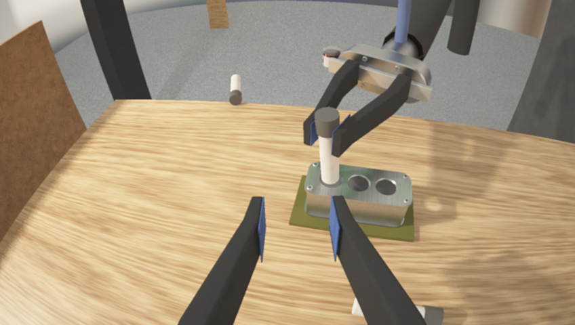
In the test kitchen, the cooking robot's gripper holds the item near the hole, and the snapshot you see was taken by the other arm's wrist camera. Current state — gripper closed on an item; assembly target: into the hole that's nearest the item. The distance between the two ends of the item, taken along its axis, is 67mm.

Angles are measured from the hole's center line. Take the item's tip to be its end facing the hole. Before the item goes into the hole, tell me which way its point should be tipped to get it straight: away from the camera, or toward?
Toward
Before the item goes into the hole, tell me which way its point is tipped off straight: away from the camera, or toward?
Away
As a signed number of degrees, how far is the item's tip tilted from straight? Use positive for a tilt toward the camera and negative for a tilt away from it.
-1.7°
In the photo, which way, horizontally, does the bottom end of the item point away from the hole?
Right
